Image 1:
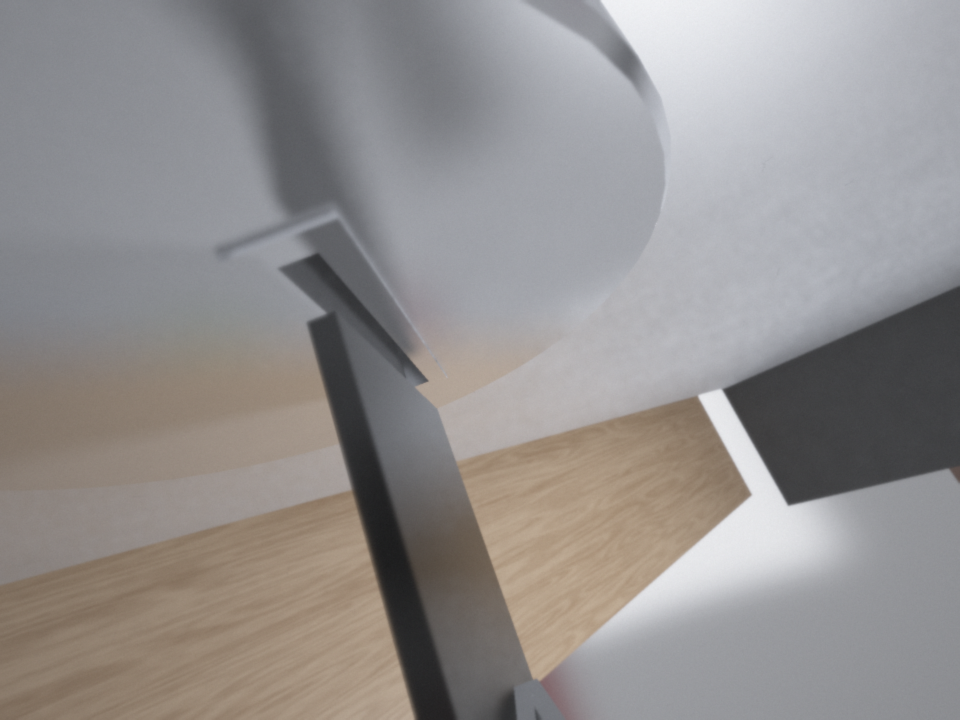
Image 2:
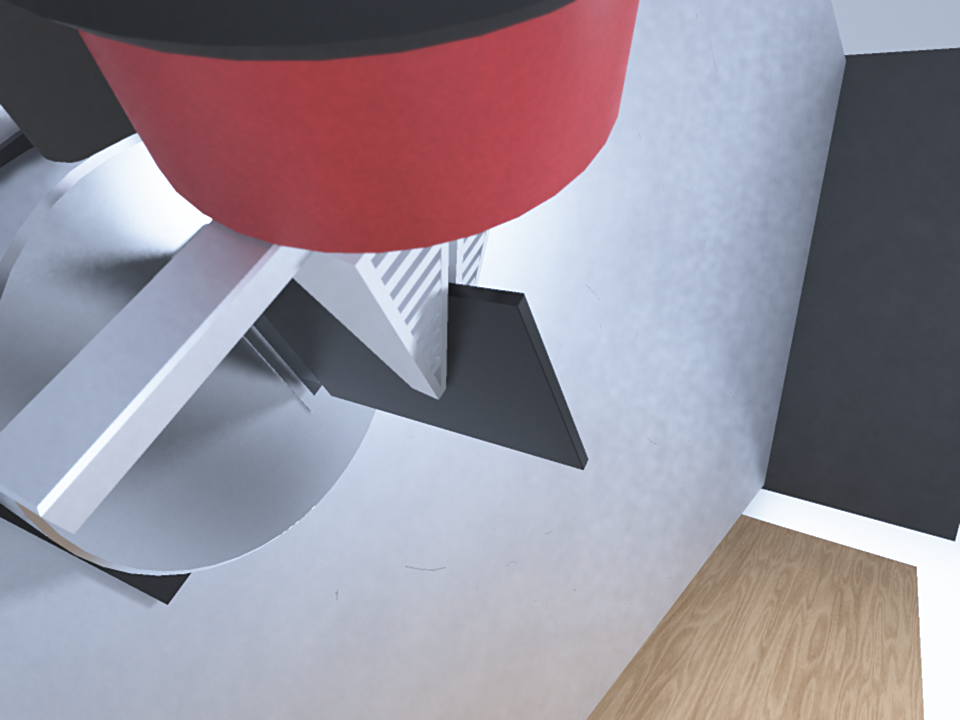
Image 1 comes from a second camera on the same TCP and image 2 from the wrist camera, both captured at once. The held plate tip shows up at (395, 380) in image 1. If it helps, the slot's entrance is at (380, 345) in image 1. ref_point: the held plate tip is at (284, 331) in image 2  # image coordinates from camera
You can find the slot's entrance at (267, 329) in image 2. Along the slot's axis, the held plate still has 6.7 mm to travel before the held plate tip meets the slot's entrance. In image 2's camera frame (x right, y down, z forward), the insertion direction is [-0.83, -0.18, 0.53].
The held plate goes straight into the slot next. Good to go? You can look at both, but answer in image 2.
Yes. It's lined up and straight, so push it straight in.
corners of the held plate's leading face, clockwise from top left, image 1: (306, 320), (335, 309), (437, 408), (423, 413)
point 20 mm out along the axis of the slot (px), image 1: (417, 459)
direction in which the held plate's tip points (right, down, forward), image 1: [-0.36, -0.88, 0.31]
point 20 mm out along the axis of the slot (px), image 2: (316, 341)
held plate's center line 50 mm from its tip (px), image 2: (428, 364)
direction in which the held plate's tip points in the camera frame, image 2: [-0.83, -0.18, 0.53]
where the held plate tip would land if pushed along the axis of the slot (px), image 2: (268, 327)
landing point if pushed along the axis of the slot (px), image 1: (383, 344)
